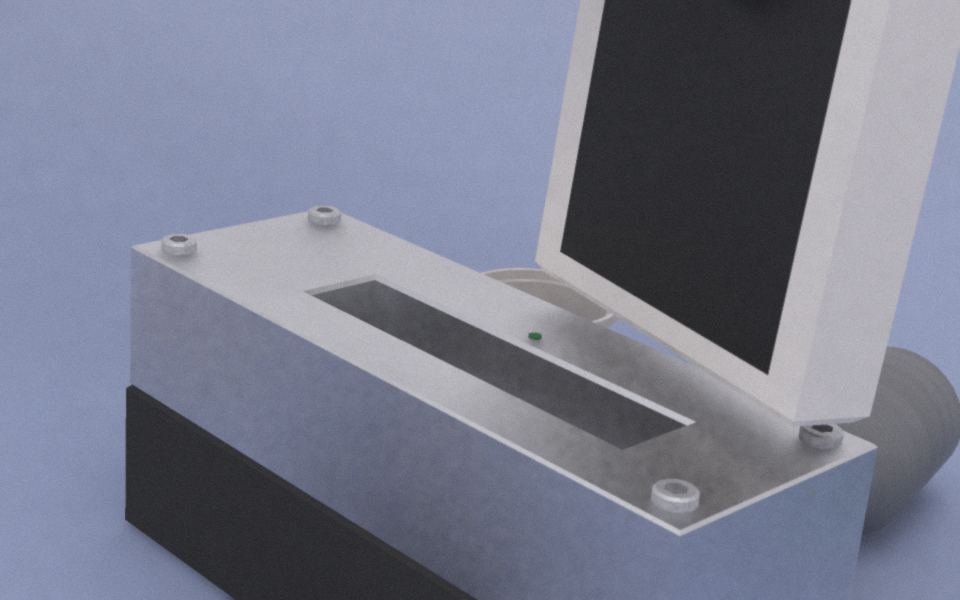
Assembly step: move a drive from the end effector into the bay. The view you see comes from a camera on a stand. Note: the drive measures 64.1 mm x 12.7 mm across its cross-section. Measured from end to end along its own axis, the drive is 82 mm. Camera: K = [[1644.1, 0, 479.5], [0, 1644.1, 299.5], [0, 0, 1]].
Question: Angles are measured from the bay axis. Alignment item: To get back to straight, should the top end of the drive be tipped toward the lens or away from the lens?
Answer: The top end should be tipped 4° toward the lens.
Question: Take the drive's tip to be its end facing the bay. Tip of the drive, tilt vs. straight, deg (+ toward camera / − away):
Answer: 4°
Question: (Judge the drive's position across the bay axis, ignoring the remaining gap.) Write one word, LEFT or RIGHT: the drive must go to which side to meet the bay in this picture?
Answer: LEFT
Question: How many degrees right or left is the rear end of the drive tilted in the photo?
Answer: 4° right.
